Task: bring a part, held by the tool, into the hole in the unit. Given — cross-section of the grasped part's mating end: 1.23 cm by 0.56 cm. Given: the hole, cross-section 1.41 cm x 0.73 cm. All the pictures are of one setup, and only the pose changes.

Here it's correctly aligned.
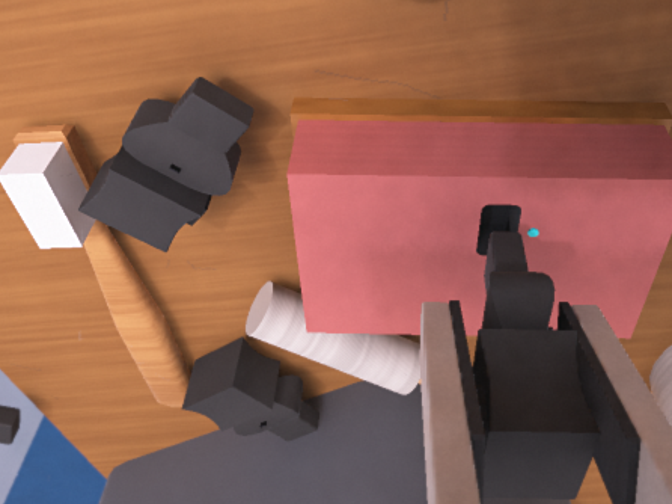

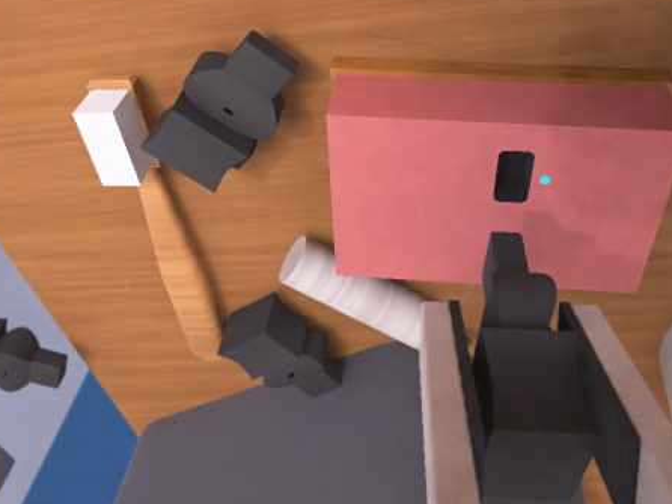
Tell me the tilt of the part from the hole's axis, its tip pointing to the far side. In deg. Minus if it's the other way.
-3
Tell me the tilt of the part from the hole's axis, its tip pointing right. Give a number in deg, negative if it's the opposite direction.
-3
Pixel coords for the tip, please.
(500, 253)
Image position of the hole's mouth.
(513, 177)
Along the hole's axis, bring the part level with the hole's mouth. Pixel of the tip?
(493, 176)

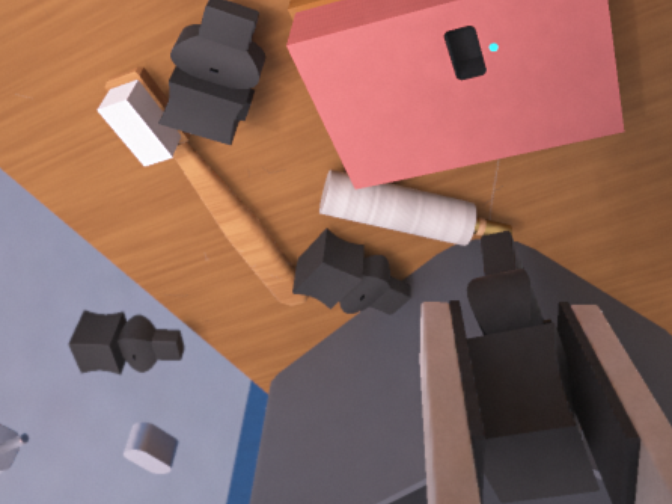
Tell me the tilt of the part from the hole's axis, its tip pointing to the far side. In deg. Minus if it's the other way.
0
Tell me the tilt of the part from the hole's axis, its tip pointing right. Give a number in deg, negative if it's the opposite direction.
0
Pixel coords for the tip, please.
(502, 253)
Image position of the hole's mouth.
(465, 53)
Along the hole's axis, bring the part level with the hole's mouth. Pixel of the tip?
(478, 97)

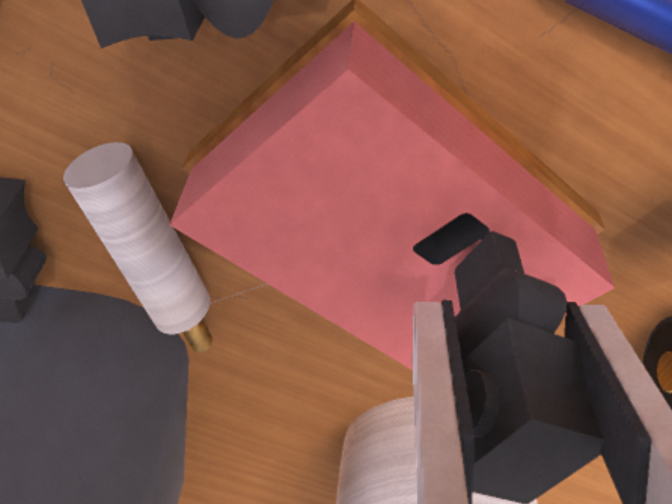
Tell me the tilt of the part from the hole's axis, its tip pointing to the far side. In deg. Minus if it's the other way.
-1
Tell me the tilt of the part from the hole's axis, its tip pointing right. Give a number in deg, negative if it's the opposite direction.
-3
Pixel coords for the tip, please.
(484, 254)
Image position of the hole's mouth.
(450, 239)
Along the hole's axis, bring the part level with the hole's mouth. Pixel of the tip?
(482, 244)

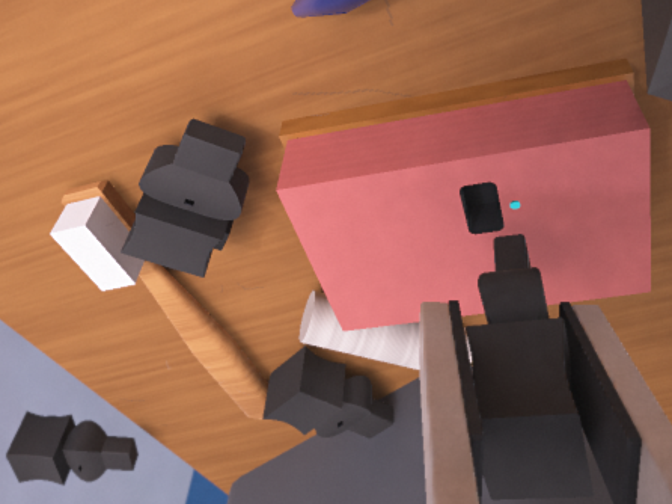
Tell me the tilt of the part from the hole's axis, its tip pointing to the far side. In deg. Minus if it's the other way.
5
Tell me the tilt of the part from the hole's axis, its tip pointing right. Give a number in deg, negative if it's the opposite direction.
4
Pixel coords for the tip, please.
(513, 259)
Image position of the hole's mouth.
(482, 209)
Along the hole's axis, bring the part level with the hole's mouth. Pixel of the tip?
(504, 207)

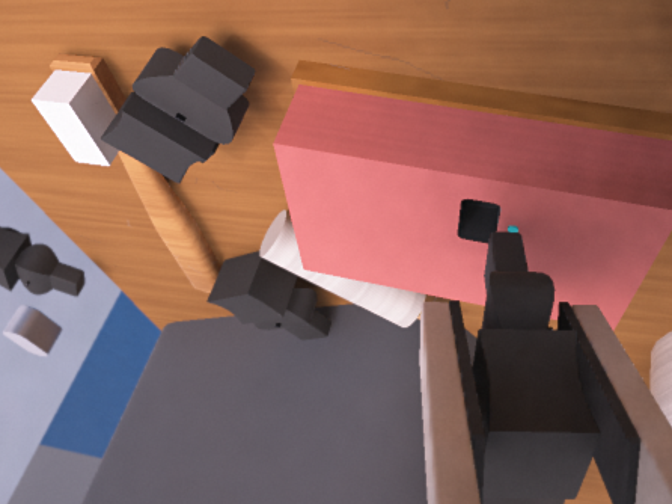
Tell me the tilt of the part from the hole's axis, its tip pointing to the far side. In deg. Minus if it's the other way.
10
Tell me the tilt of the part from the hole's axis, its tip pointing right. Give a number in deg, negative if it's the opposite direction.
-12
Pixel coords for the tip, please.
(501, 253)
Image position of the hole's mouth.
(478, 222)
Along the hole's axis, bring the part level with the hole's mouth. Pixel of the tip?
(504, 227)

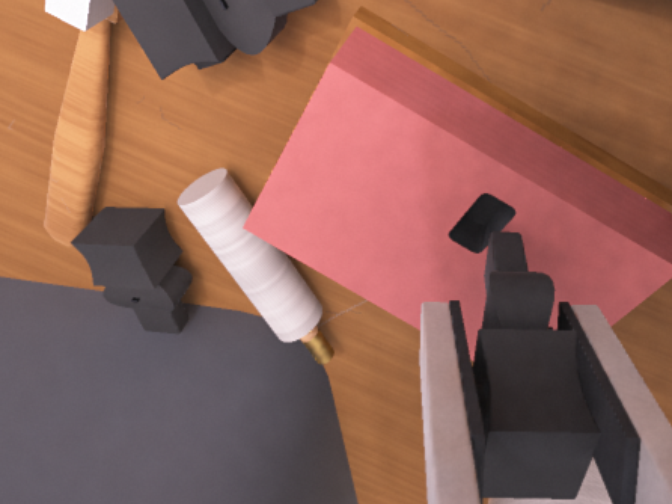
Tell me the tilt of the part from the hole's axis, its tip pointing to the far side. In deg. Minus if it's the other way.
-5
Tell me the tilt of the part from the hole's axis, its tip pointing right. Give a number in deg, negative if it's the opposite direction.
-14
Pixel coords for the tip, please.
(501, 253)
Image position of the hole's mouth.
(481, 224)
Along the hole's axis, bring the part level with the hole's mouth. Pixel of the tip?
(503, 241)

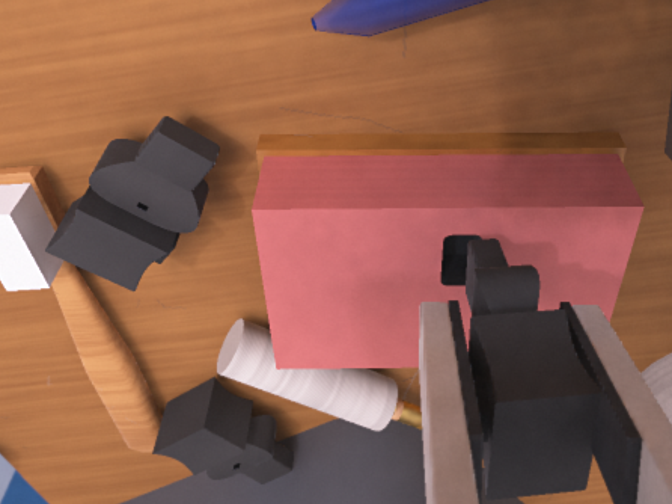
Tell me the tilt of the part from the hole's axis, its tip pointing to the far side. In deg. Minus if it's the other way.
7
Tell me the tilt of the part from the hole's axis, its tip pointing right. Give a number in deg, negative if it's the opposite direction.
-6
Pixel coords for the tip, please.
(481, 265)
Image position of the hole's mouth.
(460, 261)
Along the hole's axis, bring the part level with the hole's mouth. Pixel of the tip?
(478, 247)
